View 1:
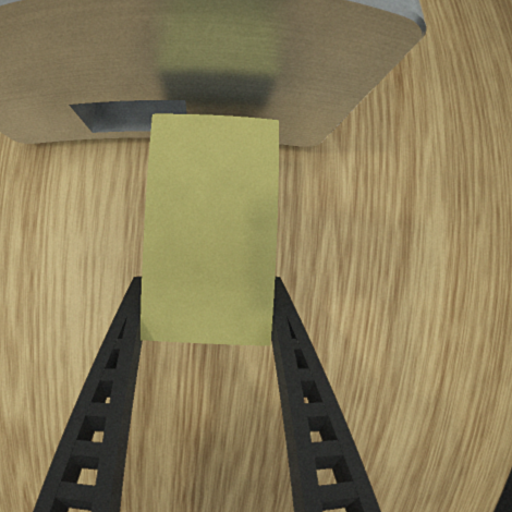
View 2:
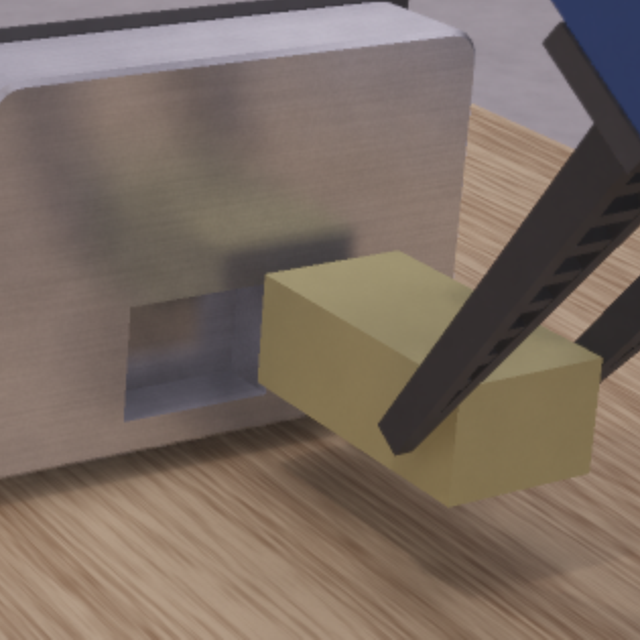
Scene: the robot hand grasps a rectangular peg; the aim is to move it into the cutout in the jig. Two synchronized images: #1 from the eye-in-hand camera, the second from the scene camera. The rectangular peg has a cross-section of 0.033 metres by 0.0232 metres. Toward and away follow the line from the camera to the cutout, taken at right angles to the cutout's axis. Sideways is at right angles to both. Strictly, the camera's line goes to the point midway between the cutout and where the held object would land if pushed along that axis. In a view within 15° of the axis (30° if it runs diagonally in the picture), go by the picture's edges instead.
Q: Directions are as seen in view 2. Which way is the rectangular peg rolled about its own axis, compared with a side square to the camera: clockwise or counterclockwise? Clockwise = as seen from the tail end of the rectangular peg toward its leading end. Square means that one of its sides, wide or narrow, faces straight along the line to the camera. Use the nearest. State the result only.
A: counterclockwise

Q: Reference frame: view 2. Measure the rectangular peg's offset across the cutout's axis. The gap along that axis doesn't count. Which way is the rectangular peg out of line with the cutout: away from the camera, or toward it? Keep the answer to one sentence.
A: It is out of line away from the camera.

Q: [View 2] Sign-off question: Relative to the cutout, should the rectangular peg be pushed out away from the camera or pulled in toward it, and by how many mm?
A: In toward the camera, 18 mm

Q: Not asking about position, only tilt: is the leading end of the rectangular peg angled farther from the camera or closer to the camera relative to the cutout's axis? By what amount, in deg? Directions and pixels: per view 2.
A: 0°

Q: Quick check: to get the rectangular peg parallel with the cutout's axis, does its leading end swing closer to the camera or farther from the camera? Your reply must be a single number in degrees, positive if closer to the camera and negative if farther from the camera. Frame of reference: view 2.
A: 0
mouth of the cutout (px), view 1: (132, 117)
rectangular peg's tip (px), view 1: (215, 131)
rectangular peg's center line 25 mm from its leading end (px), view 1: (211, 214)
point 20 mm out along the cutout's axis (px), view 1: (127, 176)
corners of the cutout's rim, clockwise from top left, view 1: (68, 104), (185, 100), (188, 131), (92, 132)
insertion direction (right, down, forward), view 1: [0.05, -0.99, -0.10]
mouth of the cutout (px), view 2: (199, 351)
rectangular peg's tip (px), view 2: (328, 315)
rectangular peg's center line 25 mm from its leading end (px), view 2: (407, 361)
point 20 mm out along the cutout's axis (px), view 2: (257, 389)
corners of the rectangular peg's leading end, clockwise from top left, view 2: (265, 274), (398, 250), (389, 355), (257, 382)
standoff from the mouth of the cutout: 0.7 cm
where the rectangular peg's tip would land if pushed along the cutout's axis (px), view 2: (307, 303)
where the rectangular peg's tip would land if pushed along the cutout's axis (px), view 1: (215, 110)

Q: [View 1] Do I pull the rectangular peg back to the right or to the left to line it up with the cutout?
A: left

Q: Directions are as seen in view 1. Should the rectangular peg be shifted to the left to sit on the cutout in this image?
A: Yes
